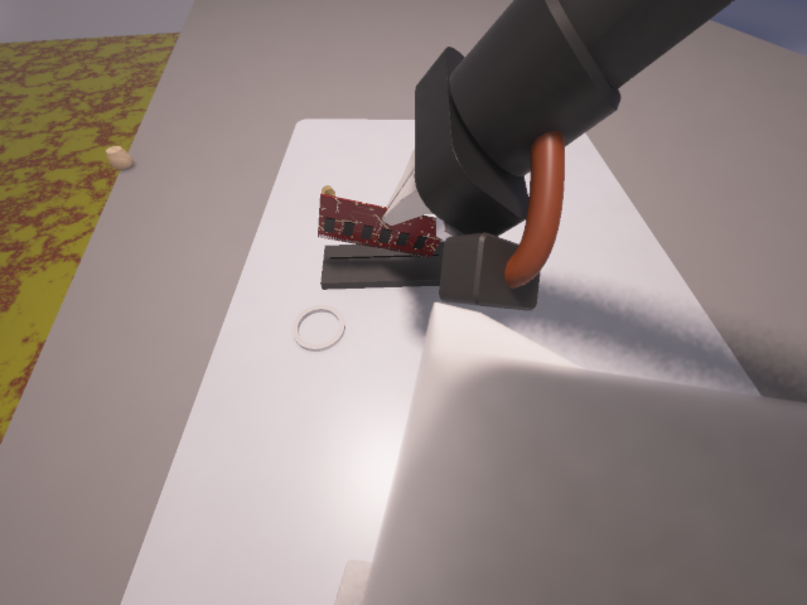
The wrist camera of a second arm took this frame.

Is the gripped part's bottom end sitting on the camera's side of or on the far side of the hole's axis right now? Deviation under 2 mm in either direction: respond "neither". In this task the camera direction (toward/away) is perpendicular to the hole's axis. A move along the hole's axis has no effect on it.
Camera's side
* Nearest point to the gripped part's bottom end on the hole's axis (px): [384, 244]
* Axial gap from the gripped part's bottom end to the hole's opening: 14 mm

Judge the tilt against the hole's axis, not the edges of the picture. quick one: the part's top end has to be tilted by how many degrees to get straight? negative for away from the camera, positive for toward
-10°

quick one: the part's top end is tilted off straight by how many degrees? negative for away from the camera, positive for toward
+10°
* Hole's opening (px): [384, 256]
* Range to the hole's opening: 28.0 cm

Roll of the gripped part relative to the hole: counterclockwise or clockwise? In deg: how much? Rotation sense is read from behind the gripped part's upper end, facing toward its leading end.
Clockwise, 3 deg

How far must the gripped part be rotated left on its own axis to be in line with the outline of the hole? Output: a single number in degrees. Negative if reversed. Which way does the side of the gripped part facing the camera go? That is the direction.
-3

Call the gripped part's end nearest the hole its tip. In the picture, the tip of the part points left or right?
left

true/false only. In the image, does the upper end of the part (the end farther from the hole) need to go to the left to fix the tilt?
true
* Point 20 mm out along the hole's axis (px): [383, 239]
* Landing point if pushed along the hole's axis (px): [376, 259]
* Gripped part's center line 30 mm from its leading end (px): [384, 222]
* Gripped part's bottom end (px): [376, 247]

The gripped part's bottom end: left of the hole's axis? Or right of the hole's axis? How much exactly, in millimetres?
Left, 7 mm

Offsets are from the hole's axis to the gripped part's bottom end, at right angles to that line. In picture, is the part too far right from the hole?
No
